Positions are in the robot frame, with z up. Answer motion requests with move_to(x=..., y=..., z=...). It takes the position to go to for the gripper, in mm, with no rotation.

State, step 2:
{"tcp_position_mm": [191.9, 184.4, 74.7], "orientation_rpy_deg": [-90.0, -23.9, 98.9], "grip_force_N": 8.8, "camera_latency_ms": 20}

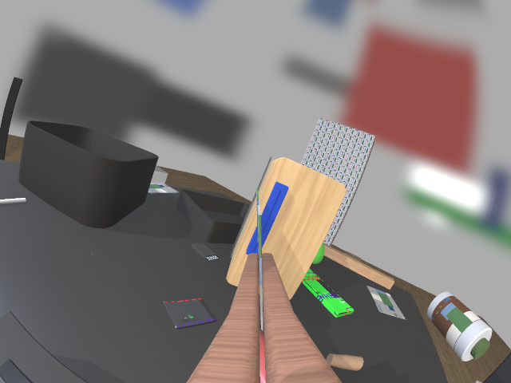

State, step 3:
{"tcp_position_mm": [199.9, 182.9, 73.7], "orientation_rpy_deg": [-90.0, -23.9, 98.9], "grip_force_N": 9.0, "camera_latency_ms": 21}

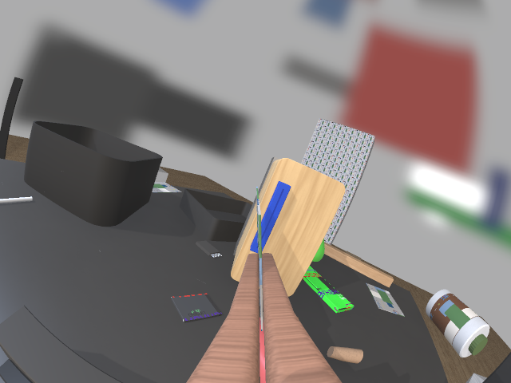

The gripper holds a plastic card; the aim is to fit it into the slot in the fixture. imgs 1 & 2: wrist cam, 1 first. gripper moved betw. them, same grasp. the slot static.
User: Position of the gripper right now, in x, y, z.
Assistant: [199.9, 182.9, 73.7]
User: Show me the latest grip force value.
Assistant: 9.0 N
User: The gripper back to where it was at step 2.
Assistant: move_to(x=191.9, y=184.4, z=74.7)
